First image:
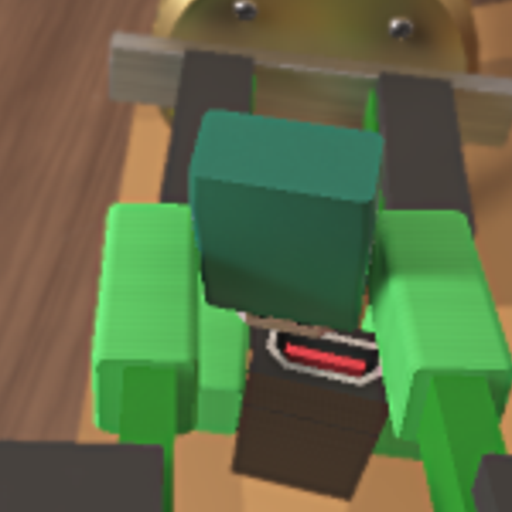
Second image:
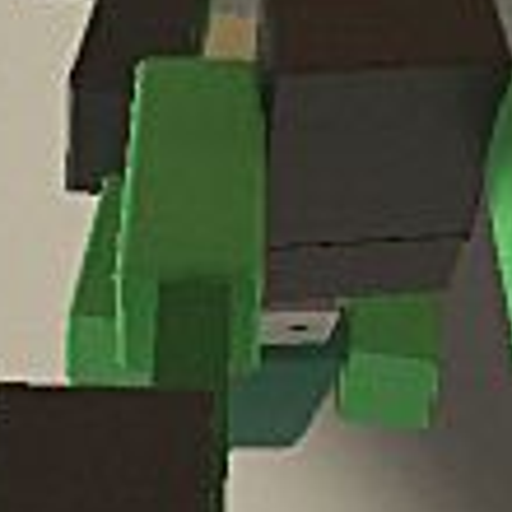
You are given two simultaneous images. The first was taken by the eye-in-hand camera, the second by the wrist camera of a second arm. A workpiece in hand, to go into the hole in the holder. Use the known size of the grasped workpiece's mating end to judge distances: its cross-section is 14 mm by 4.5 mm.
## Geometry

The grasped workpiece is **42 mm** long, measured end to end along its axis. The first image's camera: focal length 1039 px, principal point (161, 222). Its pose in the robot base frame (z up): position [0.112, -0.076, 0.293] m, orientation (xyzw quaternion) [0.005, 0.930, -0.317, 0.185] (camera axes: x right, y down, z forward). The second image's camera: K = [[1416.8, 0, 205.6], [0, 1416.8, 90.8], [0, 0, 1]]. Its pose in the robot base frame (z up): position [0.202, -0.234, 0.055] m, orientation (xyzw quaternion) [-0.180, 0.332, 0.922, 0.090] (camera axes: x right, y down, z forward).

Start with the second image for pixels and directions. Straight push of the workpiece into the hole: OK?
Not yet. Swing the workpiece's tail end 7° right and 7° towards the camera, pivoting on its tip. Move the workpiece 6.4 mm right and 1.9 mm away from the camera. Then guide it straight in.
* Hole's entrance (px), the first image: (326, 354)
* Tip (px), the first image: (285, 317)
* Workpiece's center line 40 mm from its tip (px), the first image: (286, 163)
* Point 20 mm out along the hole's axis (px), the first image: (349, 277)
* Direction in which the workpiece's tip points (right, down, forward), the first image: [0.10, 0.48, 0.87]
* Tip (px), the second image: (275, 295)
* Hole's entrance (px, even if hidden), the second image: (342, 253)
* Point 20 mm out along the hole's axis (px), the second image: (325, 349)
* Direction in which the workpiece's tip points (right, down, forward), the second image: [0.13, -0.52, -0.84]
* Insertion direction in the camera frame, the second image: [0.03, -0.64, -0.76]
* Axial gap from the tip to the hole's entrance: 7.1 mm
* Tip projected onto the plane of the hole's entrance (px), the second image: (280, 259)
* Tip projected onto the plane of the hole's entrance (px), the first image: (279, 343)
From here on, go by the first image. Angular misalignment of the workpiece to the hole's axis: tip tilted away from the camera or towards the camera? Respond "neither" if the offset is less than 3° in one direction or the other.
Away
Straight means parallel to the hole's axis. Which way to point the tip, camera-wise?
Toward the camera.
